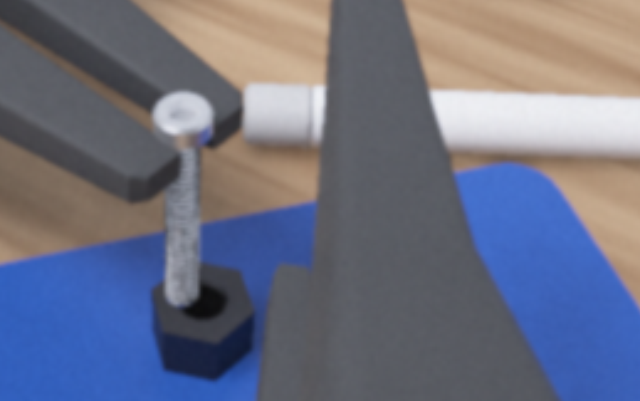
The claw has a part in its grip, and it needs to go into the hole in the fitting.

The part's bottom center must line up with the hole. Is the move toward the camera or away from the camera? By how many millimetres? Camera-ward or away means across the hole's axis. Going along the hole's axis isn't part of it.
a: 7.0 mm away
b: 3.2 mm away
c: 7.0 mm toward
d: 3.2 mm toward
b
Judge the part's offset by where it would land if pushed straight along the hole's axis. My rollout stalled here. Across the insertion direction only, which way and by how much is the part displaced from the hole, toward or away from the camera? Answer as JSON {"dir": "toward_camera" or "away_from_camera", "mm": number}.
{"dir": "toward_camera", "mm": 3.2}
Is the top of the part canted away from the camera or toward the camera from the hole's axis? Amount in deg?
Toward, 1°
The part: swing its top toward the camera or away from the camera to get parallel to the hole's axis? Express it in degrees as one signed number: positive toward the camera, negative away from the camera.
-1
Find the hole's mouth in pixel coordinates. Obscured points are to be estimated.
x=202, y=299
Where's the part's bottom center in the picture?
x=181, y=293
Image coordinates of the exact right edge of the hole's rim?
x=224, y=299
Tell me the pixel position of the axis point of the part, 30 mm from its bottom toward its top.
x=183, y=114
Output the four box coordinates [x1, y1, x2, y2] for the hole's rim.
[180, 282, 224, 317]
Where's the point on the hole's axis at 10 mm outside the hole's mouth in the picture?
x=203, y=248
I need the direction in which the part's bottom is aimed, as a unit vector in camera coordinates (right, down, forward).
[-0.09, 0.75, 0.65]
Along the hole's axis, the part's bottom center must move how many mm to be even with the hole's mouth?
5.4 mm
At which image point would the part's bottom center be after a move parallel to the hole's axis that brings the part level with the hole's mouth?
x=181, y=320
